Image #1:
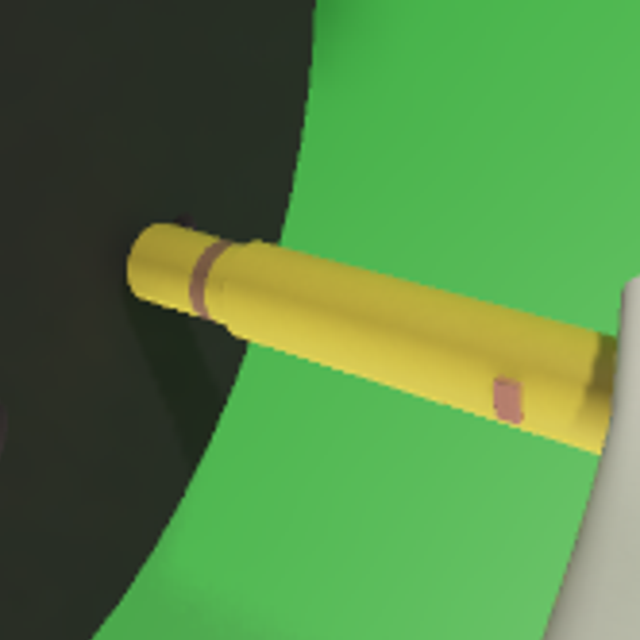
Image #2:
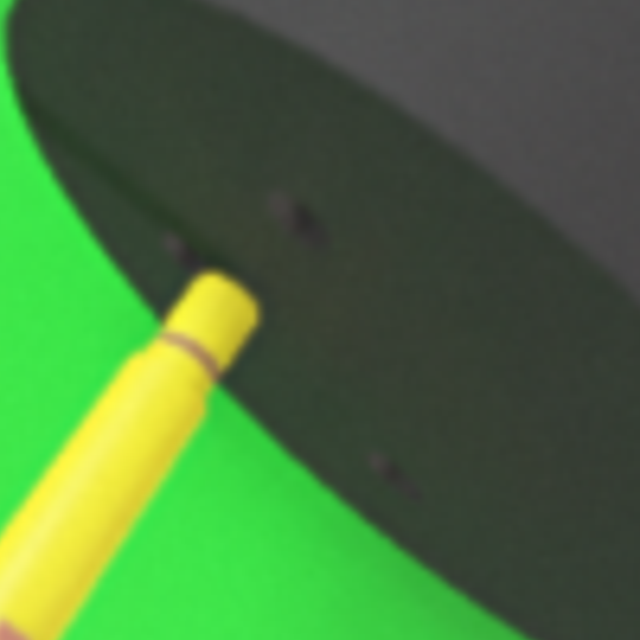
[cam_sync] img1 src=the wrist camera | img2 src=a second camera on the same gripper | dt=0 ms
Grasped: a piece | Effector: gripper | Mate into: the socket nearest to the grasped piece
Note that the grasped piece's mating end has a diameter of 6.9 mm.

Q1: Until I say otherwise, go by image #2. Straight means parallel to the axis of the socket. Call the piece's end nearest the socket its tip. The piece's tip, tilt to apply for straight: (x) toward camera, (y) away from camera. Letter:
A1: x

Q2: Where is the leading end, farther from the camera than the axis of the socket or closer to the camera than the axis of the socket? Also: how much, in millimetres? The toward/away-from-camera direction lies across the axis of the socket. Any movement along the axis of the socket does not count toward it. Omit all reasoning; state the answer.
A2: 7 mm closer

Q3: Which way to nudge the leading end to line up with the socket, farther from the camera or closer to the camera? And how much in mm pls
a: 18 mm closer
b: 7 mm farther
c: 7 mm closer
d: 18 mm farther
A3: b

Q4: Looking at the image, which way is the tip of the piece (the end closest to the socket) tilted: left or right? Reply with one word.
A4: left

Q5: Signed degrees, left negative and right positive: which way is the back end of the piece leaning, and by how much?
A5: +7.8°

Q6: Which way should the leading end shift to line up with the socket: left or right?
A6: Left

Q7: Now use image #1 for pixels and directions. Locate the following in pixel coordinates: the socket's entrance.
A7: (177, 250)

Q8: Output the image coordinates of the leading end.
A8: (152, 260)

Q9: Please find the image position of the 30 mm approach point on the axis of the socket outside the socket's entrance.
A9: (477, 323)

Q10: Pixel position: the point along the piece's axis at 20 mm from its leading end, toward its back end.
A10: (332, 313)

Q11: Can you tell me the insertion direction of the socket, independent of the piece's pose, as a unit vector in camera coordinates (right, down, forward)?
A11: [-0.94, -0.17, 0.30]

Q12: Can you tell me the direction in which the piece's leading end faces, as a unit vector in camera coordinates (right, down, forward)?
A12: [-0.85, -0.14, 0.50]

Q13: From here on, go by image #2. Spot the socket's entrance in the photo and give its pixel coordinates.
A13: (187, 258)

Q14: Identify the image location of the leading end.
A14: (227, 298)

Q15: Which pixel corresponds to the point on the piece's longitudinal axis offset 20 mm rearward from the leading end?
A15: (119, 456)

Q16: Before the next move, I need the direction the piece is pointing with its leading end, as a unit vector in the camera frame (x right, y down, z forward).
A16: [0.58, -0.69, 0.44]

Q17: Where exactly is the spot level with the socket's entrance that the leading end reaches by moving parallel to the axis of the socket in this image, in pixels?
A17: (243, 282)

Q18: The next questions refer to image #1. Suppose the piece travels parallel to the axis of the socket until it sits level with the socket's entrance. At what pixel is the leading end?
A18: (129, 254)

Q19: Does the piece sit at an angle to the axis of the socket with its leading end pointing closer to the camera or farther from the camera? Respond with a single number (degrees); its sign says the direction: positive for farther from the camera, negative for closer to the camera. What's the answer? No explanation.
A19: 12.9

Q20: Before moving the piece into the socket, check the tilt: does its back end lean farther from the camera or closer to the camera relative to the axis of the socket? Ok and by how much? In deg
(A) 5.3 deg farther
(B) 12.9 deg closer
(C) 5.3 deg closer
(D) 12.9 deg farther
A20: B

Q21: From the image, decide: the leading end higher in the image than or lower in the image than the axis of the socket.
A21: Lower

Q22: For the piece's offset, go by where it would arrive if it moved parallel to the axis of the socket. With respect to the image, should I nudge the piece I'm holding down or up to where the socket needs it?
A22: up
